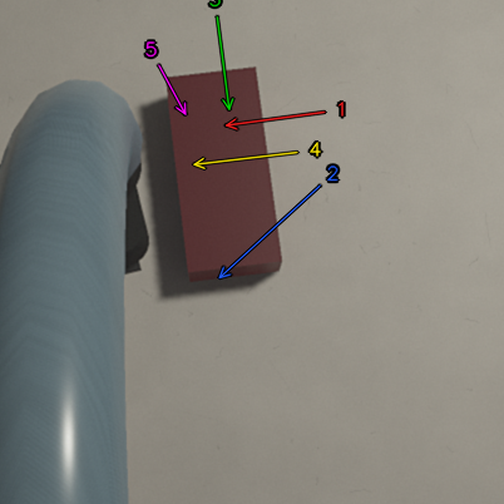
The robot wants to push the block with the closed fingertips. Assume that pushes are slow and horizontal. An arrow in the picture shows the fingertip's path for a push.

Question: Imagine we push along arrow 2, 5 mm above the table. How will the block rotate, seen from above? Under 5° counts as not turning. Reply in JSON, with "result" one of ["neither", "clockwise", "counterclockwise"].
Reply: {"result": "clockwise"}
